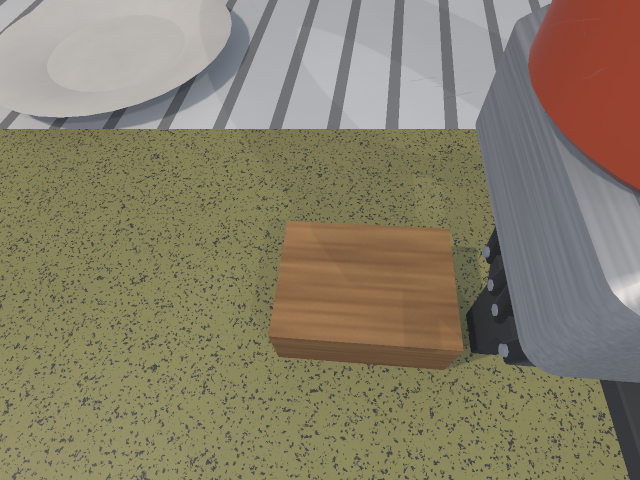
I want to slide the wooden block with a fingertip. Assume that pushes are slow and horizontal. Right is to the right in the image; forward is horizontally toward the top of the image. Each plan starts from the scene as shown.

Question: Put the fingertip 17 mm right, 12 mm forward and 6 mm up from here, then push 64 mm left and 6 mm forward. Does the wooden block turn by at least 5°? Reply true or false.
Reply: false

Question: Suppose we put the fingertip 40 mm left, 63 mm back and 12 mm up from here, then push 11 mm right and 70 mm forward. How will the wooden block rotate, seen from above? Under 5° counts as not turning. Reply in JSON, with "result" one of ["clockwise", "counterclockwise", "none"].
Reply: {"result": "counterclockwise"}

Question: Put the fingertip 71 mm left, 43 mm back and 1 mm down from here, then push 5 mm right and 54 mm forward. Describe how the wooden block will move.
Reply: It slides, and turns clockwise by about 15° (seen from above).

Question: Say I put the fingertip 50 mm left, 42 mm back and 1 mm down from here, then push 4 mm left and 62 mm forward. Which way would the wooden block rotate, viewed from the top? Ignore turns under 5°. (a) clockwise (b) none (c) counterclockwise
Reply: b

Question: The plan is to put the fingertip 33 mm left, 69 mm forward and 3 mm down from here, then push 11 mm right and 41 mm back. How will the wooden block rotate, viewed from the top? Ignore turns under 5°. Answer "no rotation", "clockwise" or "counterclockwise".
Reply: clockwise
